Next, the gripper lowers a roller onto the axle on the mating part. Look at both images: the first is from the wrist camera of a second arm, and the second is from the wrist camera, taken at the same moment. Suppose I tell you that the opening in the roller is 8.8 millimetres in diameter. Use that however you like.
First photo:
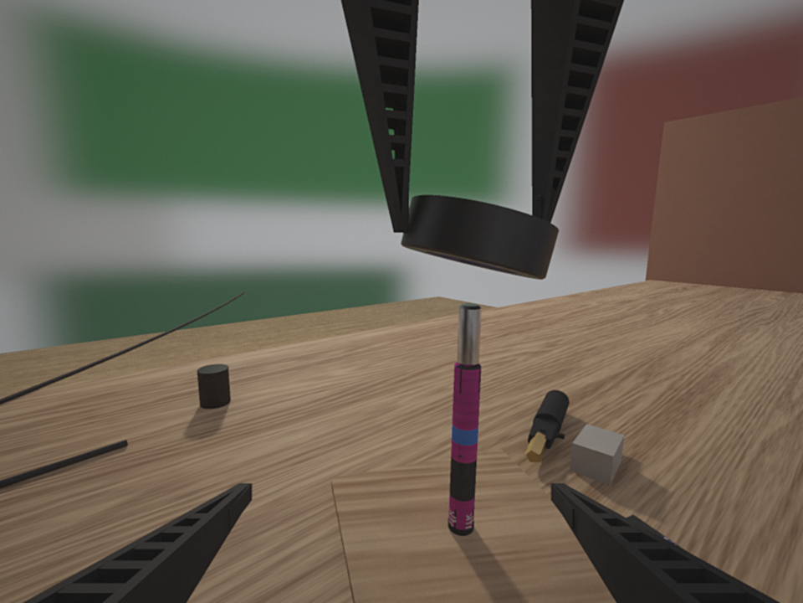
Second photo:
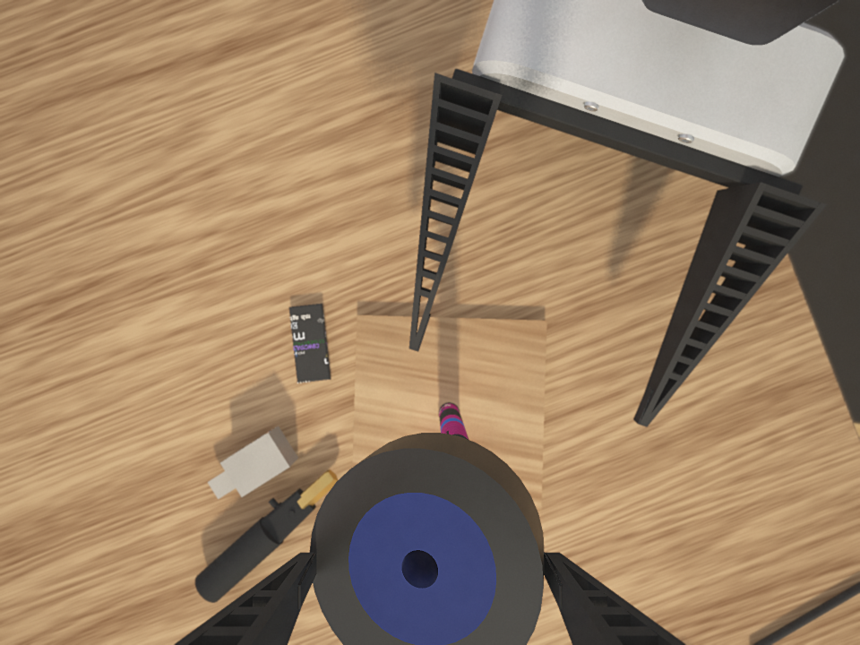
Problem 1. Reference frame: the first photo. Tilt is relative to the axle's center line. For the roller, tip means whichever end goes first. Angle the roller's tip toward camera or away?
away

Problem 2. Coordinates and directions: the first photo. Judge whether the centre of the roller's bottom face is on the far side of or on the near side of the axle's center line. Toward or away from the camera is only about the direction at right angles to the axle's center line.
far side

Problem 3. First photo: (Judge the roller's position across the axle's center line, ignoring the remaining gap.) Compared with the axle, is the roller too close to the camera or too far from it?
Too far

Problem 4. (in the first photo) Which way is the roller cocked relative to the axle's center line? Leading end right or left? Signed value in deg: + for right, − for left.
-12.1

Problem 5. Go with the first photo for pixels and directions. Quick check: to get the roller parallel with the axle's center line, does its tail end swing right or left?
left
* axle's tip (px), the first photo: [470, 304]
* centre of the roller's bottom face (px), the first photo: [470, 262]
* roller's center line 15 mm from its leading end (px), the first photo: [480, 224]
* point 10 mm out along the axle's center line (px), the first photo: [471, 276]
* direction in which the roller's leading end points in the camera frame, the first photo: [-0.24, 0.97, 0.10]
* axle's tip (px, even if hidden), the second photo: [460, 467]
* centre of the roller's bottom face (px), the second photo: [437, 536]
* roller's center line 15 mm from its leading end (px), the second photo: [423, 563]
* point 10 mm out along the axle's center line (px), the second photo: [463, 478]
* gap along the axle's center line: 13.5 mm
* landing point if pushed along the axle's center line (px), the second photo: [436, 516]
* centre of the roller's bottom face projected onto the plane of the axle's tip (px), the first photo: [469, 297]
